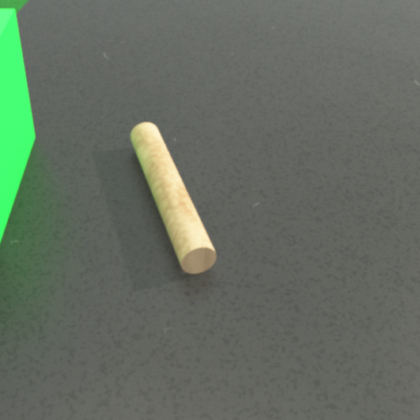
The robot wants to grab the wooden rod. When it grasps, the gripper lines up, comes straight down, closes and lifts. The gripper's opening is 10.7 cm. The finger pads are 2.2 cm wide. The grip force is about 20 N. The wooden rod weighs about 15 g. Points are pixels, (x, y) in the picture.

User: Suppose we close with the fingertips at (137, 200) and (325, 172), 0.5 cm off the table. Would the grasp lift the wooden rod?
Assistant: Yes
